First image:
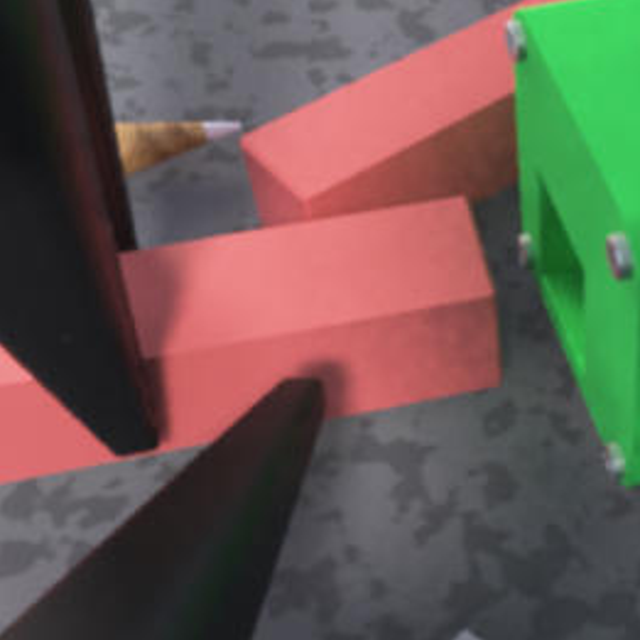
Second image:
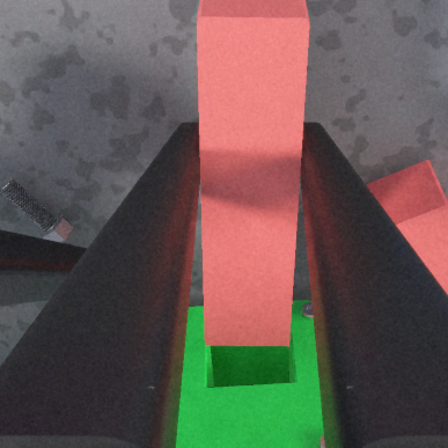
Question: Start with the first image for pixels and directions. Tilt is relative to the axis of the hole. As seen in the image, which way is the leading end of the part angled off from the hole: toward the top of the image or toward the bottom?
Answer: bottom
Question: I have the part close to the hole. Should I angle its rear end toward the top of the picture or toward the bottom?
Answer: Bottom
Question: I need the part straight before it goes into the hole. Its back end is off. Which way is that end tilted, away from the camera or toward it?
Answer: Away from the camera.
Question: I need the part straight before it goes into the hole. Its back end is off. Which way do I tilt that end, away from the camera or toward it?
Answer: Toward the camera.
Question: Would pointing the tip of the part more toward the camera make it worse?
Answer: Yes
